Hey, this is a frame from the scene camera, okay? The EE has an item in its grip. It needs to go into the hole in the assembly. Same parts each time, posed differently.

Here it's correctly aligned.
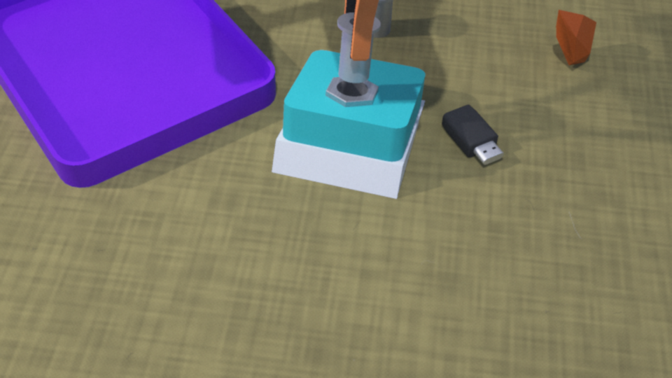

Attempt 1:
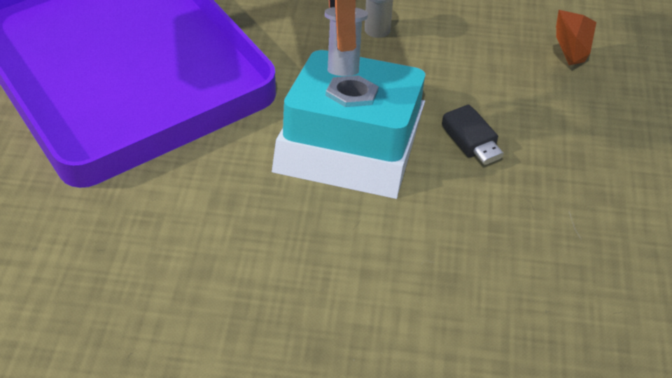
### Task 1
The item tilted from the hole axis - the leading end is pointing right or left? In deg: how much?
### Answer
right, 2.1°
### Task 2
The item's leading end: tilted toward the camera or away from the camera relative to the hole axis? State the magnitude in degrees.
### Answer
toward, 10.8°
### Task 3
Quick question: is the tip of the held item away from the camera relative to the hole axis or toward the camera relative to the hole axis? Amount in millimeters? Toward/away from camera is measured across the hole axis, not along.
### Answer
toward, 5.8 mm
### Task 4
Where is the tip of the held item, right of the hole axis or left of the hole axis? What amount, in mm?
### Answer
left, 5.8 mm
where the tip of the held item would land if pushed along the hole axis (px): [341, 92]

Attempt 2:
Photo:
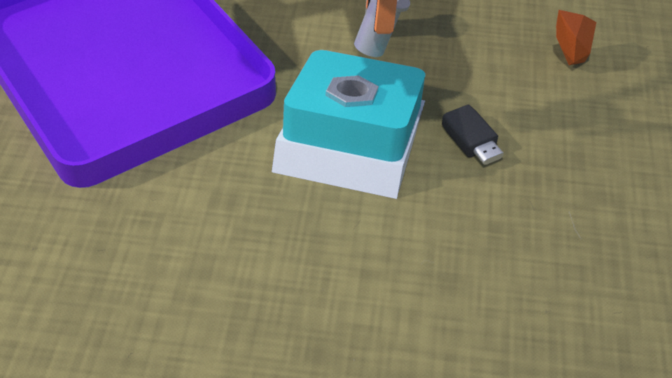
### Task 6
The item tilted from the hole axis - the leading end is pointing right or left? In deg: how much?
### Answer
left, 13.9°
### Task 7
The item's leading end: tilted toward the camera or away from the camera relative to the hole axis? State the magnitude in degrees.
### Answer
away, 1.2°
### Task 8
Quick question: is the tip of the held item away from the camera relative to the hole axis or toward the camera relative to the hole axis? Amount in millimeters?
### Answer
away, 1.9 mm
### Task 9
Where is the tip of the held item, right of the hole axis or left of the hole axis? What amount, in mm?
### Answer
right, 6.6 mm
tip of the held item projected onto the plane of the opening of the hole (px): [364, 87]

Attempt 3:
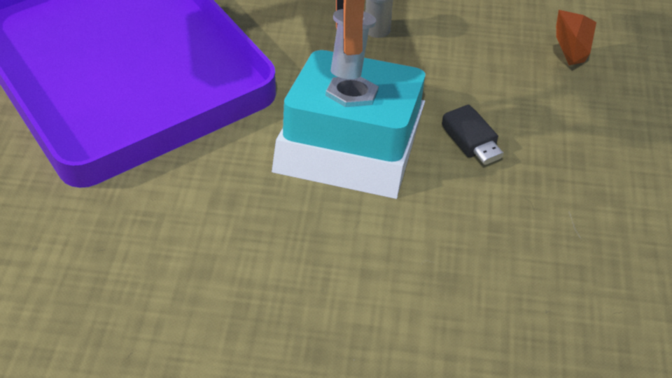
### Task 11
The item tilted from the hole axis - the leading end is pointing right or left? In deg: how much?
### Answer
left, 3.4°
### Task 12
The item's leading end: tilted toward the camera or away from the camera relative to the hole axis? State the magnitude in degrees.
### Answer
toward, 5.8°
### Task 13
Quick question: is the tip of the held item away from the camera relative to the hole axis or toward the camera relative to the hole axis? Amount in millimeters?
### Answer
toward, 0.6 mm
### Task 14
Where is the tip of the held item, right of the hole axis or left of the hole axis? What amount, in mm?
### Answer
left, 4.3 mm
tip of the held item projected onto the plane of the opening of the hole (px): [344, 87]

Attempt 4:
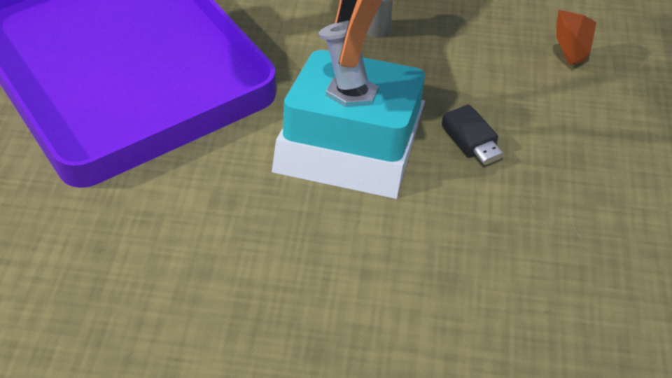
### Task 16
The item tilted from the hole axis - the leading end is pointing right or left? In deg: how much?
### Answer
right, 18.3°
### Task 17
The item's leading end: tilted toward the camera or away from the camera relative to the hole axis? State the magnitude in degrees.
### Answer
toward, 9.5°
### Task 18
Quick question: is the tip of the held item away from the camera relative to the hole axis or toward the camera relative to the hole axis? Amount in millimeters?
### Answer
away, 0.1 mm
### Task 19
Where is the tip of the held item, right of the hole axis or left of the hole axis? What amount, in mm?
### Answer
0.0 mm
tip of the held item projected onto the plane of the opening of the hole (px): [352, 88]

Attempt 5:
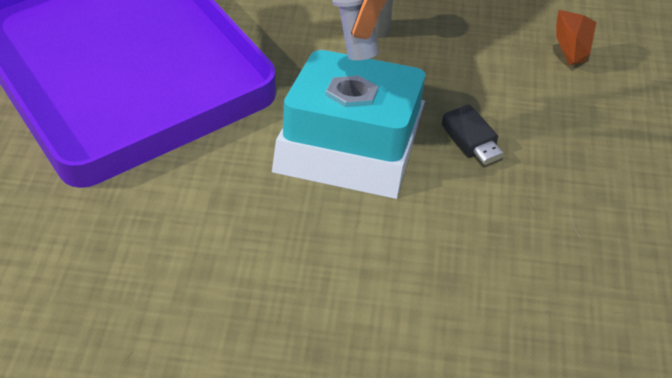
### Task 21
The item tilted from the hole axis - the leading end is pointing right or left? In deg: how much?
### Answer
right, 14.9°
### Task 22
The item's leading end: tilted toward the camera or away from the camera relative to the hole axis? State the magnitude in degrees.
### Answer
toward, 9.5°
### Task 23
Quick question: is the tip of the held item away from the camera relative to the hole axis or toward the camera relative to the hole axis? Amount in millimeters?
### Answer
toward, 4.9 mm
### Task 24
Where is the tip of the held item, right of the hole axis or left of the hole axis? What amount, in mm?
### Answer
right, 4.1 mm
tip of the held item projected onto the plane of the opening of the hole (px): [359, 93]
